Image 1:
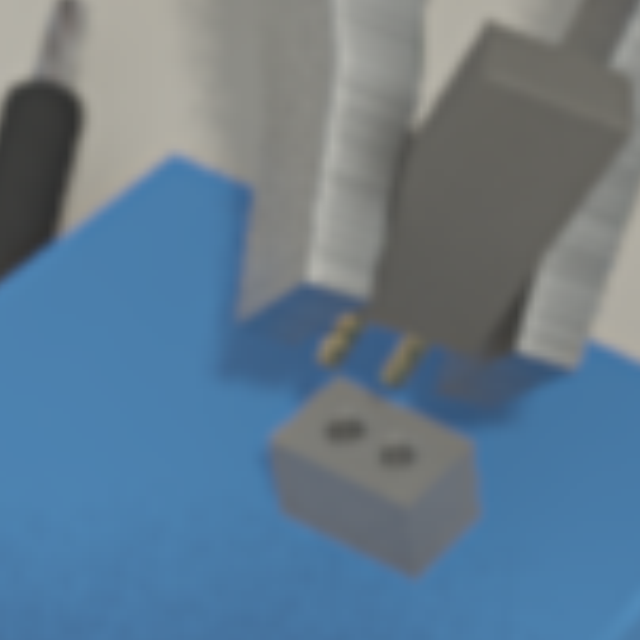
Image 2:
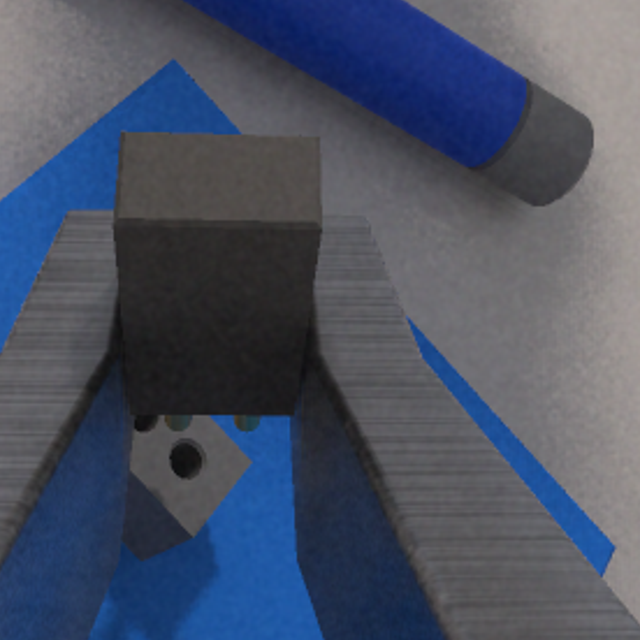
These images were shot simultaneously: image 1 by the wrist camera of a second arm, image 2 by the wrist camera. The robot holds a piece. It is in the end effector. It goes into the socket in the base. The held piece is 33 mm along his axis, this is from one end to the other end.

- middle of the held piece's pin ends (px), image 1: [360, 369]
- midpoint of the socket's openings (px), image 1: [371, 439]
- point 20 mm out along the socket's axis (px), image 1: [345, 247]
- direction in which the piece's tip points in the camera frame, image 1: [-0.52, 0.62, 0.58]
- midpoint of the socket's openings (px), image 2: [165, 436]
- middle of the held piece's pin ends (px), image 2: [212, 419]
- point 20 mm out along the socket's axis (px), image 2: [306, 355]
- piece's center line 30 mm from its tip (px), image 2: [218, 209]
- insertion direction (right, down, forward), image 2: [-0.58, 0.44, 0.68]
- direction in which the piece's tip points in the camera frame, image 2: [-0.10, 0.58, 0.81]
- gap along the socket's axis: 7 mm
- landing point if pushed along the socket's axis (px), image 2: [167, 445]
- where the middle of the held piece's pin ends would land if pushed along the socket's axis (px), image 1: [369, 434]

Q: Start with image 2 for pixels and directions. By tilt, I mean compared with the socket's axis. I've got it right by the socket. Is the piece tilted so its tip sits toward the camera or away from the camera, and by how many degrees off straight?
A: Tip away from the camera, 23°

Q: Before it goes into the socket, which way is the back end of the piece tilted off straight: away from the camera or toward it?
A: The back end is tilted 23° toward the camera.

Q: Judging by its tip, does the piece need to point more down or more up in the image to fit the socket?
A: up

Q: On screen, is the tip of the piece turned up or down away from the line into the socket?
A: down

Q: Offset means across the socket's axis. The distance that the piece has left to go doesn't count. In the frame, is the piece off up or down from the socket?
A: down

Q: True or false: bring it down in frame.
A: False

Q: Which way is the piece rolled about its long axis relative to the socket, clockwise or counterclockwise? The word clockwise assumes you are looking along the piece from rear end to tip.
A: counterclockwise
